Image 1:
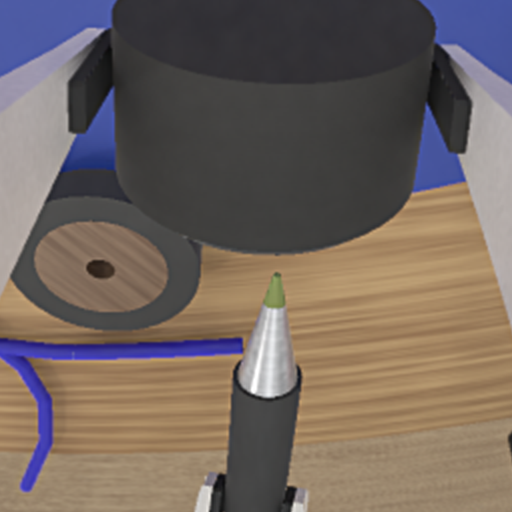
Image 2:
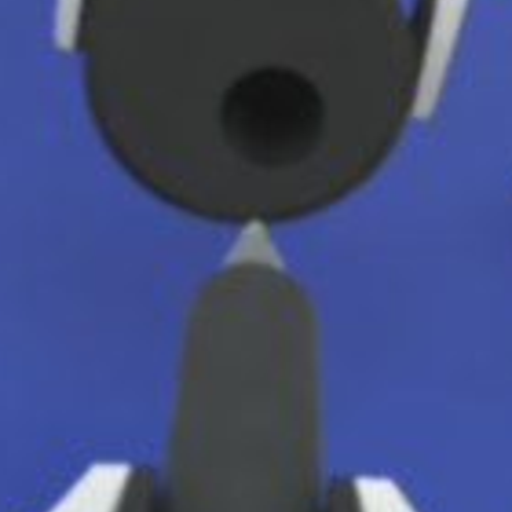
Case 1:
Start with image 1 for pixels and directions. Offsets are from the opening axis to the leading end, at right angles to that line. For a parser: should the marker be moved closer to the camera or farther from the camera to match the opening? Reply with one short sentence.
It should be moved closer to the camera.
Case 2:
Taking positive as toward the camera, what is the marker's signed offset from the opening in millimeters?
-4.5 mm
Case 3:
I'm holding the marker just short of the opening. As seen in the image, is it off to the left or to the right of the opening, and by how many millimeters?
To the left, 1.1 mm
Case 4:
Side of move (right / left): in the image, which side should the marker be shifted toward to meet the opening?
Right
